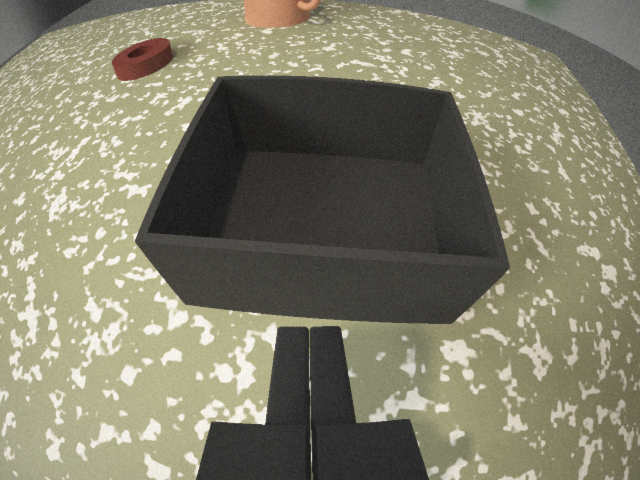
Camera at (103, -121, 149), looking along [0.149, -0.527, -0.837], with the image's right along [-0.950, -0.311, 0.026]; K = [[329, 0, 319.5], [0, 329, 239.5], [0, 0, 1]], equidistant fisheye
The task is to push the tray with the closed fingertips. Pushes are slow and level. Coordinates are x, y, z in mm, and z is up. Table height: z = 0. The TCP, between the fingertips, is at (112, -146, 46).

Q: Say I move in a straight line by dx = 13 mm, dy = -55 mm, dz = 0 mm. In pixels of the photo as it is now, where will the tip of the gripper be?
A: (323, 206)

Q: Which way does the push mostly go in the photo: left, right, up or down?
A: up

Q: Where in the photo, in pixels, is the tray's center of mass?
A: (326, 196)

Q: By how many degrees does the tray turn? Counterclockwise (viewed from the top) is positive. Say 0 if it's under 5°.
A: 0

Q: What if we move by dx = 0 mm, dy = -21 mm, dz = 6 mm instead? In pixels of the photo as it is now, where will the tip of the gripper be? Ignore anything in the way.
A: (330, 282)

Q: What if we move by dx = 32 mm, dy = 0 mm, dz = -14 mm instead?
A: (228, 326)
